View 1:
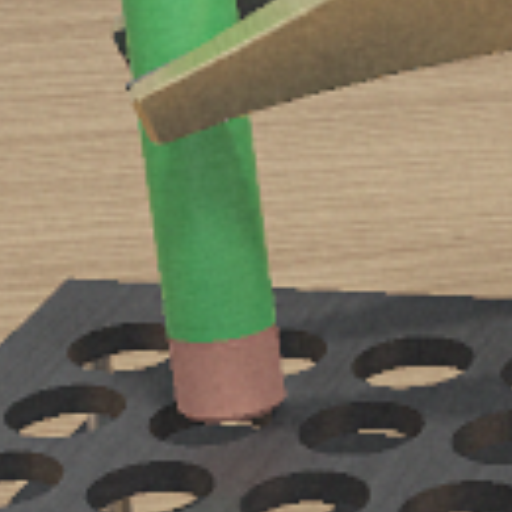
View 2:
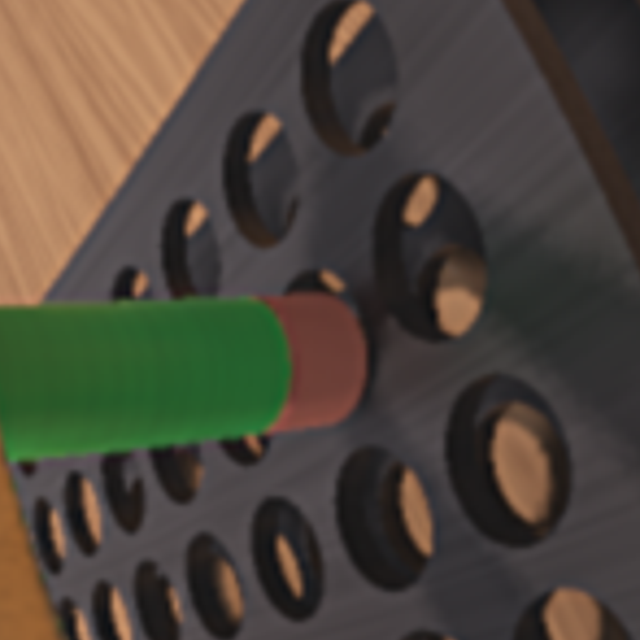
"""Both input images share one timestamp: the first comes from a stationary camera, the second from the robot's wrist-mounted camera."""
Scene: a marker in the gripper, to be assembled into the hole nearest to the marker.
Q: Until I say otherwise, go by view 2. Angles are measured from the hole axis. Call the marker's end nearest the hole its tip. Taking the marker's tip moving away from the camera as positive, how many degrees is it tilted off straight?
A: 5°
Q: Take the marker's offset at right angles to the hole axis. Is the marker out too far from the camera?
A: No
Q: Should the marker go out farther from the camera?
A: Yes
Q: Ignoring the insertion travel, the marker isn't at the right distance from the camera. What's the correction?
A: Move it farther from the camera.
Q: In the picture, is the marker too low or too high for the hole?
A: It's too low in the picture.
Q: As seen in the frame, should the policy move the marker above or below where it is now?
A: Above
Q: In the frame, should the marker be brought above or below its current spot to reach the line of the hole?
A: Above
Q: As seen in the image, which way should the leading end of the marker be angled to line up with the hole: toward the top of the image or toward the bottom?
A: top
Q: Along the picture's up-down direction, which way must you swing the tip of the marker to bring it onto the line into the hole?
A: Upward
